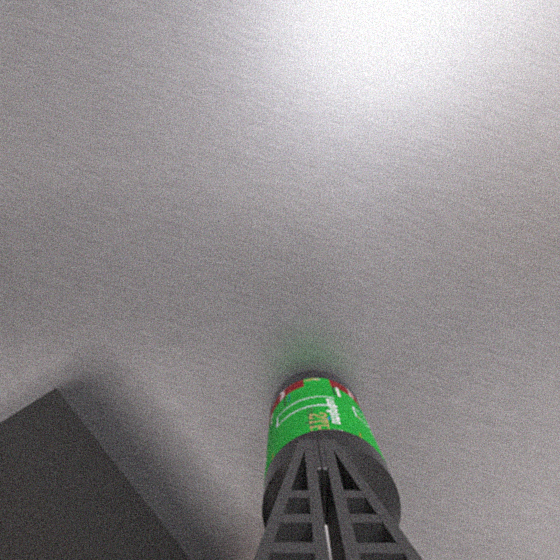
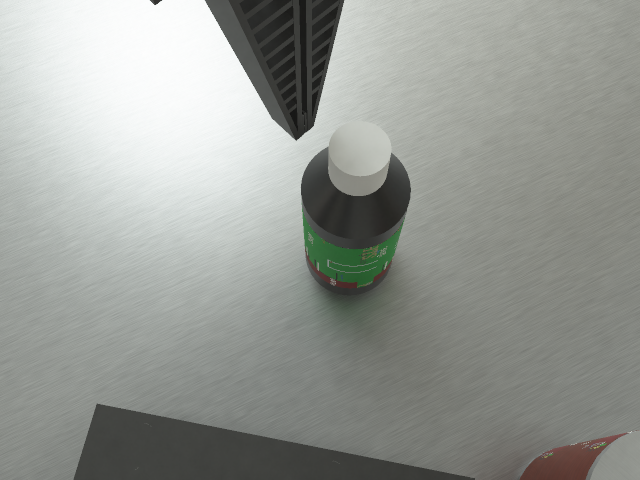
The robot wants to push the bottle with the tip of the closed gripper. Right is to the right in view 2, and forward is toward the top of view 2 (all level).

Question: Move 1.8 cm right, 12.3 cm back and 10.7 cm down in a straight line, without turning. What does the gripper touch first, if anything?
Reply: The bottle
